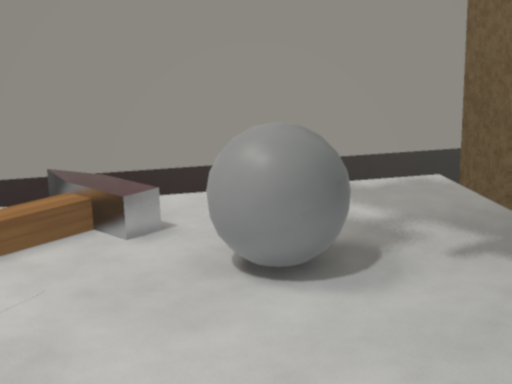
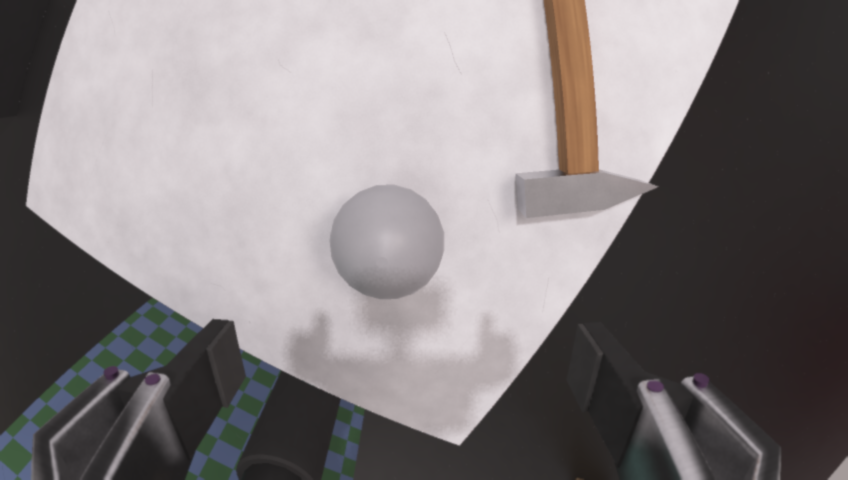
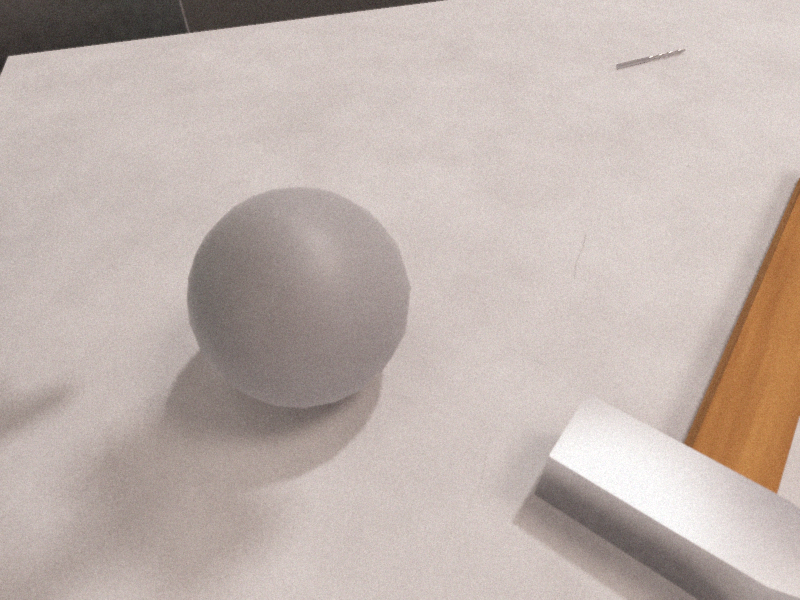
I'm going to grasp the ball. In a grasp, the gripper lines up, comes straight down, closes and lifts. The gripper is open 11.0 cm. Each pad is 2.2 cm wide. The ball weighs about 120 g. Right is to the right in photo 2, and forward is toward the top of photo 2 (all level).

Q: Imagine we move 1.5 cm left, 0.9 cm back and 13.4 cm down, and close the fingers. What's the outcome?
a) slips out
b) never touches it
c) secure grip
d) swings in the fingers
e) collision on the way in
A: c
